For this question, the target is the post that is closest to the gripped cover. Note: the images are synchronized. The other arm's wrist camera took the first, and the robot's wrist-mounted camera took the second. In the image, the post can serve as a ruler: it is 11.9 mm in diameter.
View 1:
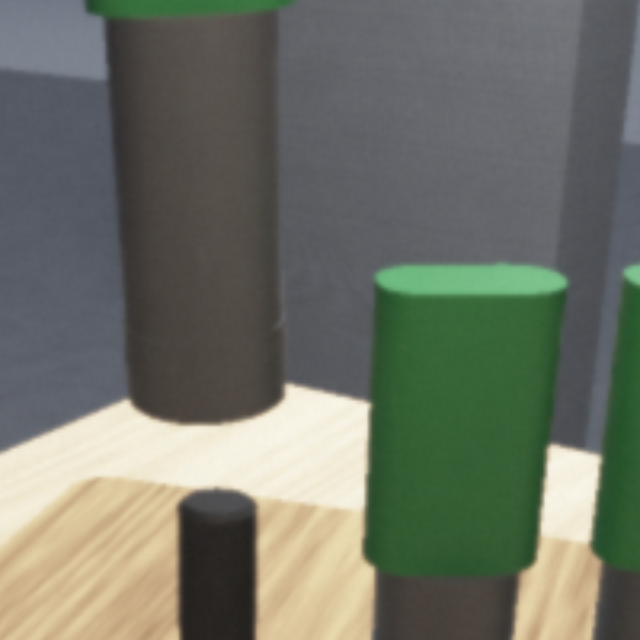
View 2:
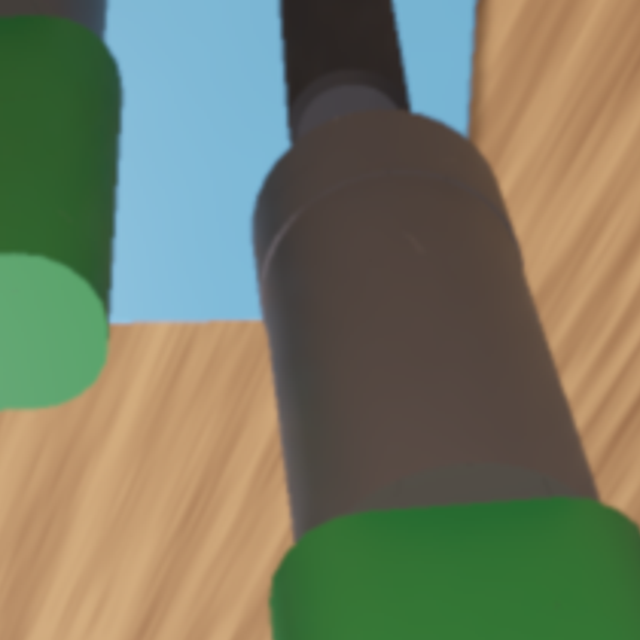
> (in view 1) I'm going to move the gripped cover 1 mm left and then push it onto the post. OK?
Not yet. That move goes the wrong way. Swing the gripped cover's back end 2.2 degrees right and 3.2 degrees to the far side, pivoting on its leading end. Shift the gripped cover 1 mm right. Then guide it straight on.
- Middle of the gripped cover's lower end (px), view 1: x=207, y=395
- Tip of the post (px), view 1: x=217, y=500
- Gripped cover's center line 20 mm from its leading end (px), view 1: x=201, y=254
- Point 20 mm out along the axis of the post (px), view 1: x=217, y=366
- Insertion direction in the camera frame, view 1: [0.00, 0.87, 0.48]
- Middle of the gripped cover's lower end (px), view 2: x=377, y=226
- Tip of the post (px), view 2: x=351, y=133
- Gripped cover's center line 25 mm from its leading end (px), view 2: x=413, y=381
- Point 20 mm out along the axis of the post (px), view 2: x=364, y=248
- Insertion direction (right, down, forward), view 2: [-0.06, -0.68, 0.73]
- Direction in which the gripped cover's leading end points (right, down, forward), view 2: [-0.10, -0.64, 0.76]
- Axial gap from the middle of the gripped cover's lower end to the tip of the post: 16 mm
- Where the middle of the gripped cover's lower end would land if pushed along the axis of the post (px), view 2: x=366, y=136
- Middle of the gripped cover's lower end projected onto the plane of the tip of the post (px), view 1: x=207, y=499
